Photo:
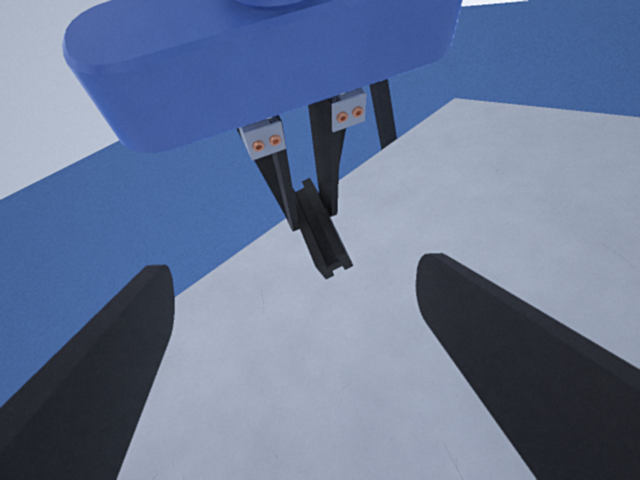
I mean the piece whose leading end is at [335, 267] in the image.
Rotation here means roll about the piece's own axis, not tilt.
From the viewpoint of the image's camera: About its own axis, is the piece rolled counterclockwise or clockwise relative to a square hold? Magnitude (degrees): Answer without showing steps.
14.8 degrees counterclockwise

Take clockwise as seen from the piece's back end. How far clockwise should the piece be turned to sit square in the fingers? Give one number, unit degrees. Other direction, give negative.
-14.8
